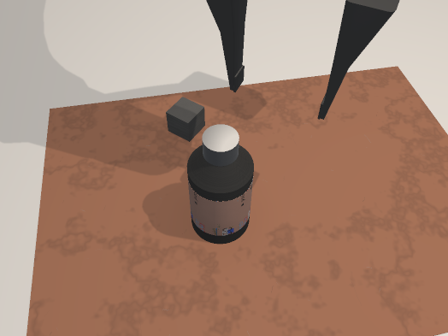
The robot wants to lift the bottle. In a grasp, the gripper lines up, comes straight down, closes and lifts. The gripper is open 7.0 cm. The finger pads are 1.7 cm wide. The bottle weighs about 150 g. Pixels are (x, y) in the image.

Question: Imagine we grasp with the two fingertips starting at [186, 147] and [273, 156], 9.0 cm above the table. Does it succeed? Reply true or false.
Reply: true
